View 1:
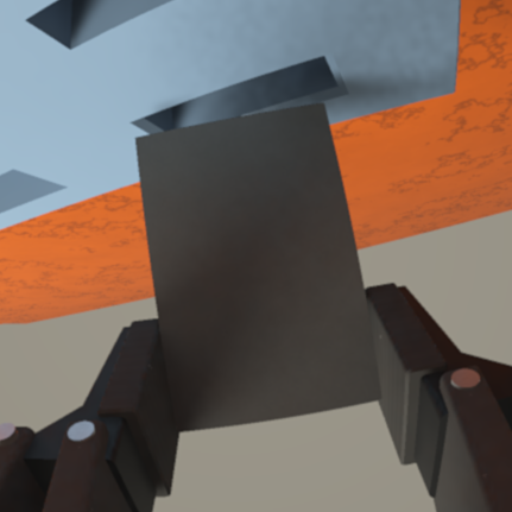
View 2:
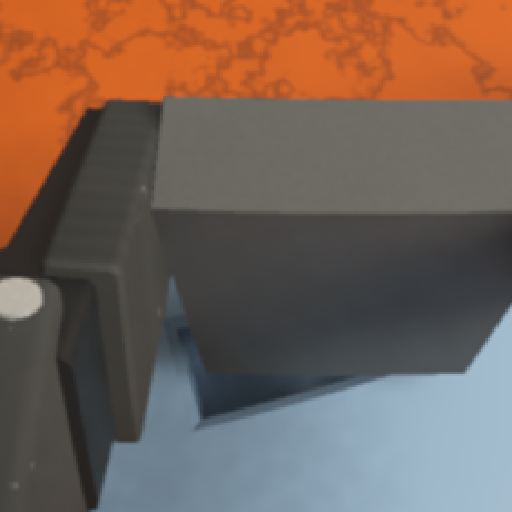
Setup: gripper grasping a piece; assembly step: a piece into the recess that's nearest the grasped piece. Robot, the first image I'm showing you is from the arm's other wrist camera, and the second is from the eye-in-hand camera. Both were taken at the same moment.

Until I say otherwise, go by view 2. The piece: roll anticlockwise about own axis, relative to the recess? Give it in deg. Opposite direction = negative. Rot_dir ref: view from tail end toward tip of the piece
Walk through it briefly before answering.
Across its tip, its midline runs from (208, 334) to (462, 336)
Matched to the recess, that would run from (211, 371) to (454, 300)
So it's rolled about 18° clockwise
Answer: -18
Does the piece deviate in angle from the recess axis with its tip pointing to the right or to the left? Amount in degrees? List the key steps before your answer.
Tip at (336, 337)
50 mm back along its center line: (353, 221)
If it were straight, that would be at (358, 237)
The difference has a component of 4.6 px to the left
At about 8.09 px/mm, that's 4.6 / 8.09 = 0.6 mm
Its tail end leans asin(0.6 / 50) = 1° that way, so its tip points to the right
Answer: 1° right
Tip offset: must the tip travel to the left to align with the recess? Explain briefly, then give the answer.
Tip at (336, 337), recess at (316, 337)
Gap along the axis ≈ 6.9 mm
Pushed straight in, it lands at (333, 347)
Its miss has a component of 17.5 px to the right
Scale that way ≈ 5.52 px/mm
Offset = 17.5 / 5.52 = 3.2 mm
Answer: Yes
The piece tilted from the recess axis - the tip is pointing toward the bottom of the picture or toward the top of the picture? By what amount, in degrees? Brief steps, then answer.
Tip at (336, 337)
50 mm back along its center line: (353, 221)
If it were straight, that would be at (358, 237)
The difference has a component of 16.5 px toward the top of the picture
At about 7.46 px/mm, that's 16.5 / 7.46 = 2.2 mm
Its tail end leans asin(2.2 / 50) = 3° that way, so its tip points toward the bottom of the picture
Answer: 3° down
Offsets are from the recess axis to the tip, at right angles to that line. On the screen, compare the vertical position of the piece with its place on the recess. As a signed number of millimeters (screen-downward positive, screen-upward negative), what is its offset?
+1.8 mm
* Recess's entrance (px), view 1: (240, 105)
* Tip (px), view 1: (231, 129)
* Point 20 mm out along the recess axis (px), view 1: (253, 179)
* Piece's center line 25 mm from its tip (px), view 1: (249, 229)
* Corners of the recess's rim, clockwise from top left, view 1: (140, 122), (325, 60), (340, 92), (175, 143)
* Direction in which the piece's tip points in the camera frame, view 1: [-0.16, -0.97, 0.17]
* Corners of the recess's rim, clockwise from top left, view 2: (175, 326), (423, 257), (456, 342), (199, 418)
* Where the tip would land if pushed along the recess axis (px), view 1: (227, 104)
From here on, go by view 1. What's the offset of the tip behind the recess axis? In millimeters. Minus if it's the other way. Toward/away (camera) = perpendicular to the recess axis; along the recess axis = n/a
-1.7
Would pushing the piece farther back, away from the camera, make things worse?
No
